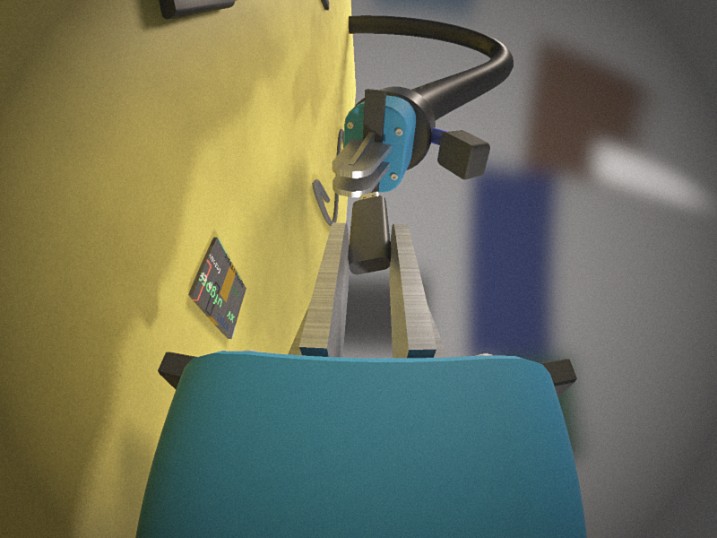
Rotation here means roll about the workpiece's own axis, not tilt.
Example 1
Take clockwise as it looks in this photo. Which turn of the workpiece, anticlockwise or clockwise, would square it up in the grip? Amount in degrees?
15 degrees clockwise
